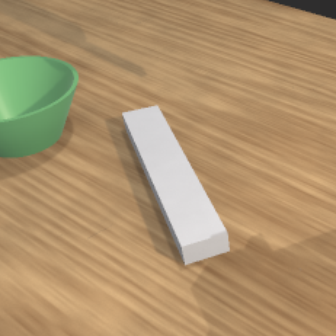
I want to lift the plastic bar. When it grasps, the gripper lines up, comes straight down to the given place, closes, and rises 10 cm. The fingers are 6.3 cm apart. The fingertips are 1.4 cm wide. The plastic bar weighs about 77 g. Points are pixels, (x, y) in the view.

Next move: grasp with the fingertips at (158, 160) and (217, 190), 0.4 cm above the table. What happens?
A finger hits the plastic bar on the way in.
